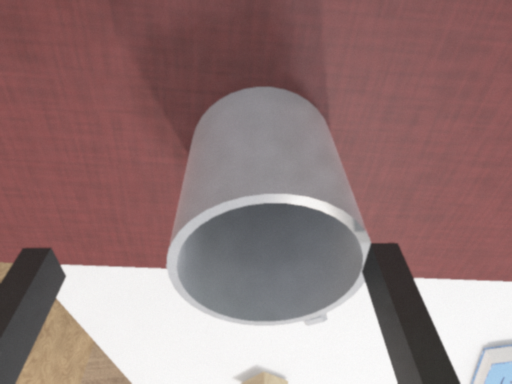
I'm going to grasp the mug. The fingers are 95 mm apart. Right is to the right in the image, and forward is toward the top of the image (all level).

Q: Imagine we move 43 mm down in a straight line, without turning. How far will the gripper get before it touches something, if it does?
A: About 9 mm
